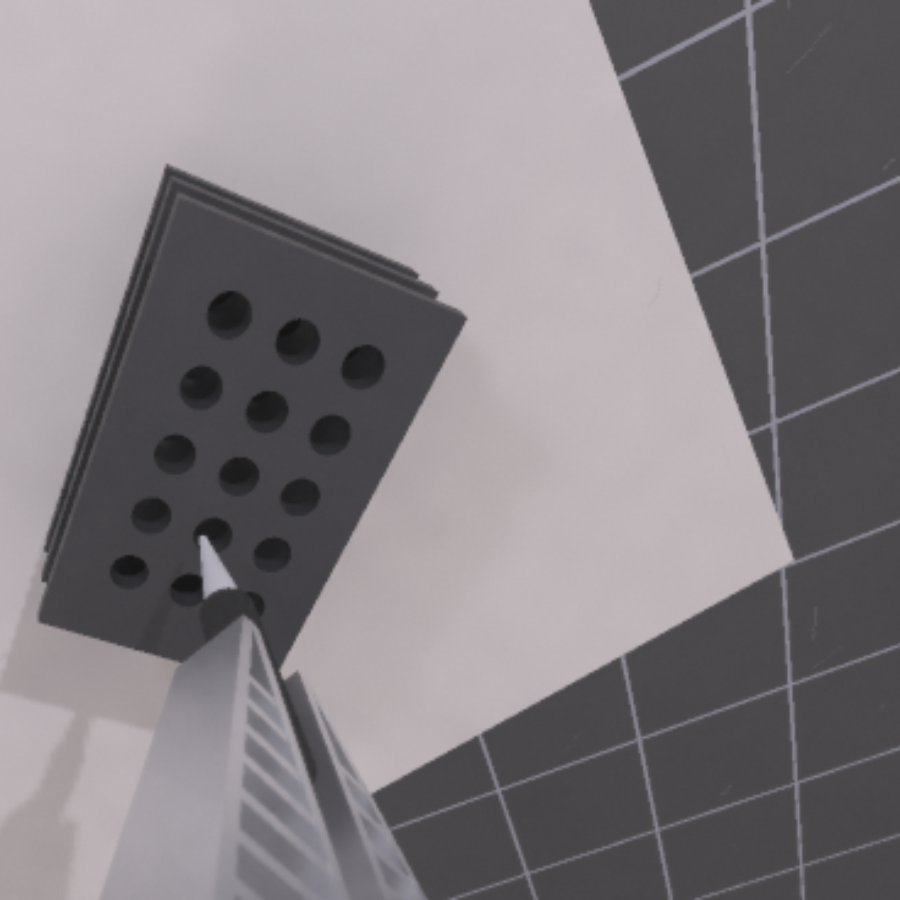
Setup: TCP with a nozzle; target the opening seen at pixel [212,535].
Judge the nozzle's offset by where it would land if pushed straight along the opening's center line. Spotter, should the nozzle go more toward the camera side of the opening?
No
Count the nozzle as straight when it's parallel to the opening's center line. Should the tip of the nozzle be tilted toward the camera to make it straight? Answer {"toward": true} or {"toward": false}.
{"toward": true}
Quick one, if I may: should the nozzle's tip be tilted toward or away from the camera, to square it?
Toward
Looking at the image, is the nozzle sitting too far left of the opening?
Yes
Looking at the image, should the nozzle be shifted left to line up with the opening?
No
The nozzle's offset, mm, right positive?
-2 mm
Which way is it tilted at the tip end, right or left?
left
